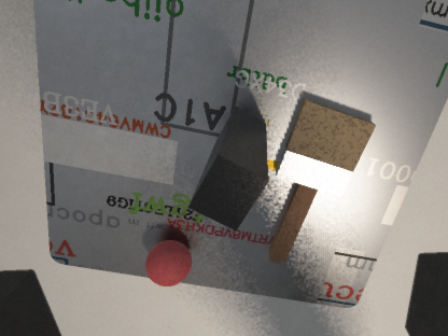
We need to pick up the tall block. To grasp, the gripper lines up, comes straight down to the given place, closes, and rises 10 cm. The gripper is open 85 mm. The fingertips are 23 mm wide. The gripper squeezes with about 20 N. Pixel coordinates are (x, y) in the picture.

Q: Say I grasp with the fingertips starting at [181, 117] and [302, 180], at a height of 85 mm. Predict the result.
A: It's held firmly, and lifts cleanly.
